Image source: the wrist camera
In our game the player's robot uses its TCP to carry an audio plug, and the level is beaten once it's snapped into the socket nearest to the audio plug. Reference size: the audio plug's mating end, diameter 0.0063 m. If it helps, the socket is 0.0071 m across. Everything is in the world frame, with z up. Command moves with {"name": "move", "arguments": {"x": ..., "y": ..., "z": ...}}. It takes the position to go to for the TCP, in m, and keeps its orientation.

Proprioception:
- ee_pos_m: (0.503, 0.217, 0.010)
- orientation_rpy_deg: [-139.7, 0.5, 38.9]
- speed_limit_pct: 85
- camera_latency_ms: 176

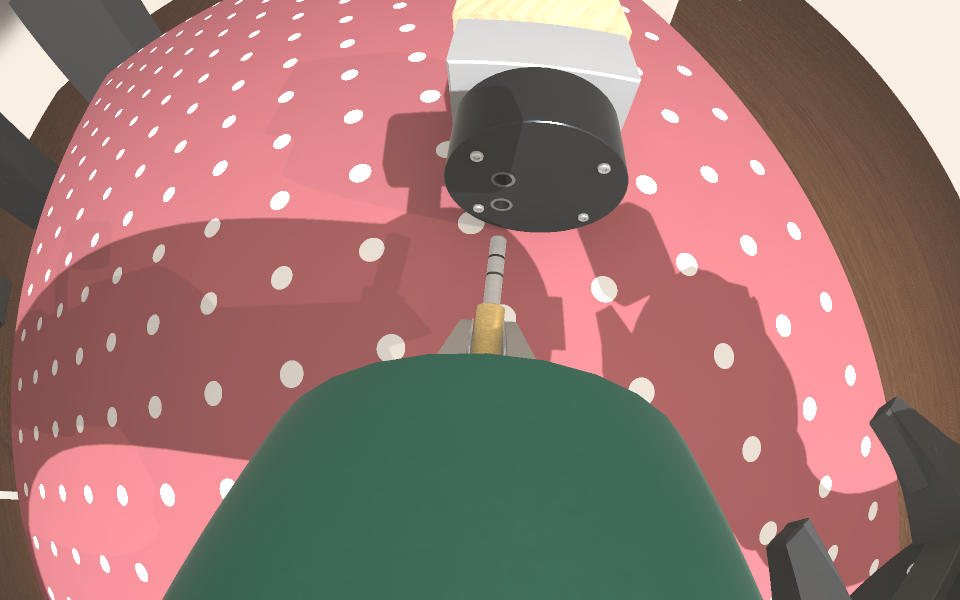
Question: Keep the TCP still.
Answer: {"name": "move", "arguments": {"x": 0.503, "y": 0.217, "z": 0.010}}
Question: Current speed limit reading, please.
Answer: 85%
